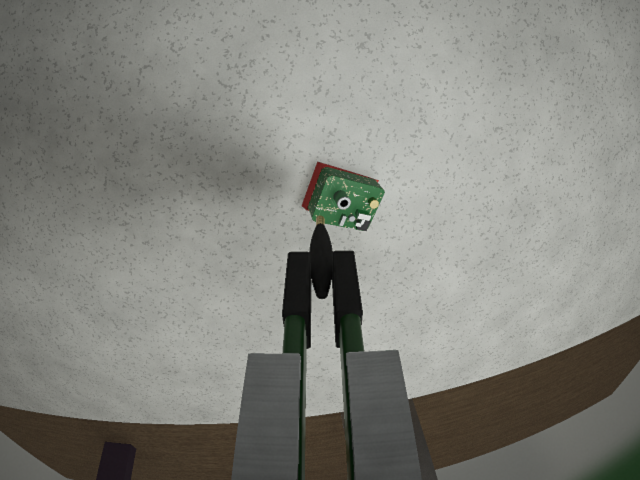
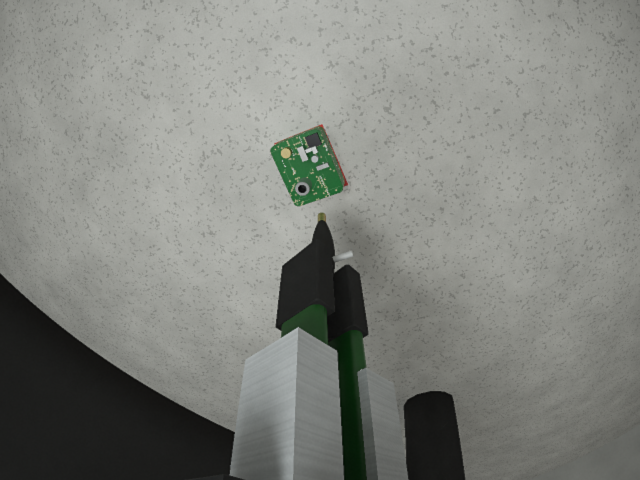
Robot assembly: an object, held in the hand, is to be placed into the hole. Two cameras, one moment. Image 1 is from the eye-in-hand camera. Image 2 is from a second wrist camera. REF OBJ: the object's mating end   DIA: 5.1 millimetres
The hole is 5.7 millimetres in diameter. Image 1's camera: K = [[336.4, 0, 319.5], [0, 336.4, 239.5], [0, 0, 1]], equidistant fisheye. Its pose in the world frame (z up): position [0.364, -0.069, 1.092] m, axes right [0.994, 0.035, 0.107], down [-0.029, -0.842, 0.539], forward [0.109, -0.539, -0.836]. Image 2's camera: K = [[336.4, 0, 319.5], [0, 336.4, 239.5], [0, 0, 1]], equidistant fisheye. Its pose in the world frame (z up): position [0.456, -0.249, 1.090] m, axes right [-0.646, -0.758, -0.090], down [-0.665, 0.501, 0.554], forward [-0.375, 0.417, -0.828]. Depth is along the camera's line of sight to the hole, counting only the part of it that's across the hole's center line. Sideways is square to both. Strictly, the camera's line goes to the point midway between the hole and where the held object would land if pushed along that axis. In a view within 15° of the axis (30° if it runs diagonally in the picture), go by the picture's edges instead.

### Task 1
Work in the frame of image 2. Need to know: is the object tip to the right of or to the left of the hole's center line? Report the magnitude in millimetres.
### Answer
18.1 mm right
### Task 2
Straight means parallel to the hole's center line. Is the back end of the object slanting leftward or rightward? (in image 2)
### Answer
It slants rightward.
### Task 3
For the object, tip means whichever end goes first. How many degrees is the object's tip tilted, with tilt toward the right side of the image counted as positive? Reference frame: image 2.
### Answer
-11°
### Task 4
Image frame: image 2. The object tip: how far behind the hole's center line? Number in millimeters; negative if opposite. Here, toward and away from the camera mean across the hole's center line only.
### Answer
6.2
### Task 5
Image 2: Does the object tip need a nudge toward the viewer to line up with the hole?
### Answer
yes
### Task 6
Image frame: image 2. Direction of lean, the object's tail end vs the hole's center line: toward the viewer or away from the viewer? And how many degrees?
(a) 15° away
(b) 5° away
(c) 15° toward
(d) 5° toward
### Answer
b
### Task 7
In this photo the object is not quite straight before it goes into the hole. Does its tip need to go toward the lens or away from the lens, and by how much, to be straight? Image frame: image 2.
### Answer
Away from the lens, 5°
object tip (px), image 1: (320, 218)
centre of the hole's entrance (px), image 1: (344, 203)
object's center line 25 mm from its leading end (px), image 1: (320, 242)
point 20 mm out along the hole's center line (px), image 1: (353, 218)
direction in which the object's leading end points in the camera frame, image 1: [-0.01, -0.58, 0.81]
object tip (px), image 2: (321, 215)
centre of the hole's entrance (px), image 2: (302, 189)
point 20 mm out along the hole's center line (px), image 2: (295, 199)
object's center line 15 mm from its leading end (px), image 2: (322, 229)
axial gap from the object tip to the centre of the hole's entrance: 12.3 mm
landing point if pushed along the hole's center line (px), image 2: (324, 208)
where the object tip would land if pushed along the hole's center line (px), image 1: (316, 209)
